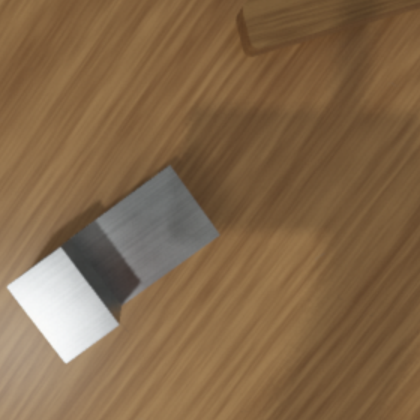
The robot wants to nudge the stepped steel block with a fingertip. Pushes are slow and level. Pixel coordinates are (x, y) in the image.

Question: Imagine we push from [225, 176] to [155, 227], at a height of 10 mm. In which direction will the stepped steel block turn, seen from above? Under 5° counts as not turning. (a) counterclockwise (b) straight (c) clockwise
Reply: b
